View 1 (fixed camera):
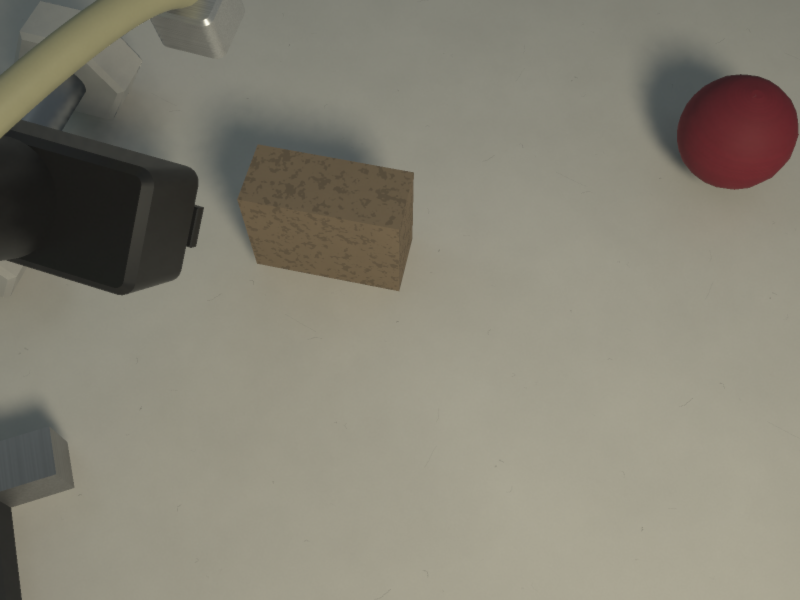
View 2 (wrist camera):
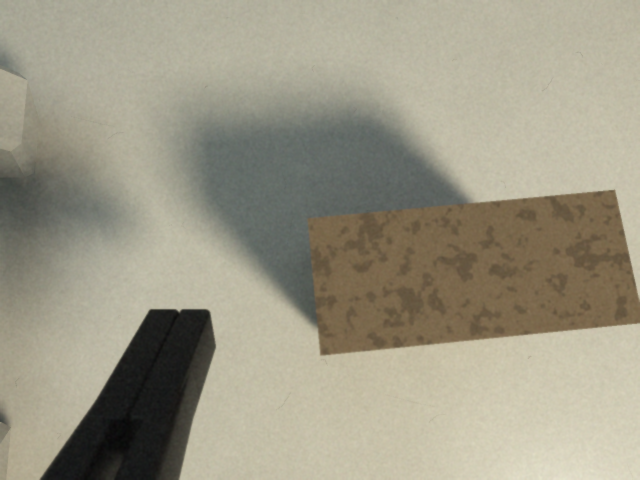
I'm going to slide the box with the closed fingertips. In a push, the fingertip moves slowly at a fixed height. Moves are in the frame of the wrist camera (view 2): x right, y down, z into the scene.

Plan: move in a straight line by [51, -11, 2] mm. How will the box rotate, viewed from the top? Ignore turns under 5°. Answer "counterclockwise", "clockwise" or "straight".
straight
